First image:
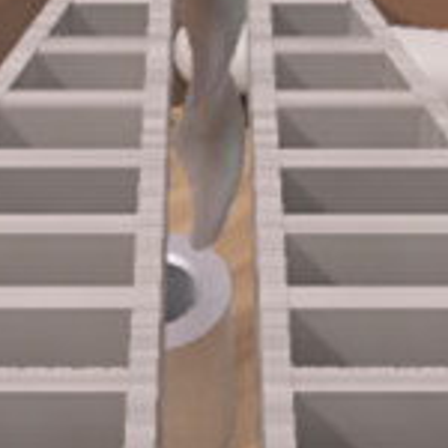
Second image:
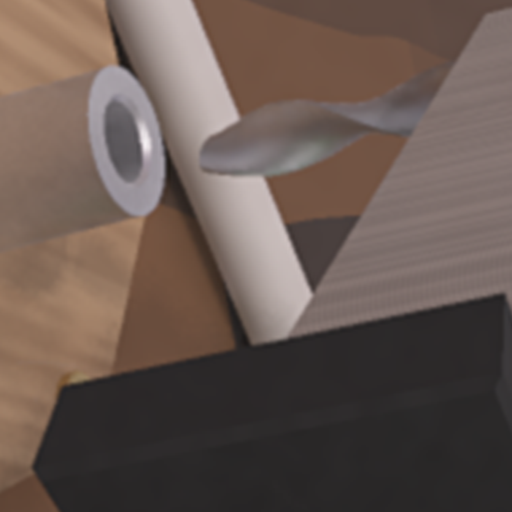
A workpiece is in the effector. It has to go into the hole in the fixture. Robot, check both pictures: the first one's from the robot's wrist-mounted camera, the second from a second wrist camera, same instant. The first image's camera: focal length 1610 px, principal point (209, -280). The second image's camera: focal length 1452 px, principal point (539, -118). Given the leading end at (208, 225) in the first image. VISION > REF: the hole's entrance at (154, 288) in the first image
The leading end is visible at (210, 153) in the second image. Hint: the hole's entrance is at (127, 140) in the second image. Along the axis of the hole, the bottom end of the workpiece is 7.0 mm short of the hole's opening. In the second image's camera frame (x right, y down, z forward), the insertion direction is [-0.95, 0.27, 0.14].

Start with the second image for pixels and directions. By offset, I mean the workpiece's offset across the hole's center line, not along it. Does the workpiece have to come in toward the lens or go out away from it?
in

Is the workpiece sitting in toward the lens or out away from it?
out

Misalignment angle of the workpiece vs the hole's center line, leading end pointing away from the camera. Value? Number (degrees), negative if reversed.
-1.2

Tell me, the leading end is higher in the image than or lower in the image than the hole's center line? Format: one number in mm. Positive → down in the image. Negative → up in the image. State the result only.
+4.0

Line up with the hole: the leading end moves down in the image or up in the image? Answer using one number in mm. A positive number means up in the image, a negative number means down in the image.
+4.0

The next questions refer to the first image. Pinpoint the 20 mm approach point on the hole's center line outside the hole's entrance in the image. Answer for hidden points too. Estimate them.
(145, 159)

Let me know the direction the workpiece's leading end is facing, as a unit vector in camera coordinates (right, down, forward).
[0.00, 0.88, 0.47]

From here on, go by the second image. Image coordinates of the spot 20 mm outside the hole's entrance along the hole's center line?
(287, 97)

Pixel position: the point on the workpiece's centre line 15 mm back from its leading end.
(329, 126)

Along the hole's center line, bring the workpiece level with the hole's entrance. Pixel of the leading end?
(157, 167)

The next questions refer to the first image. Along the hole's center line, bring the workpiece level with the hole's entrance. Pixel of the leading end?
(211, 268)
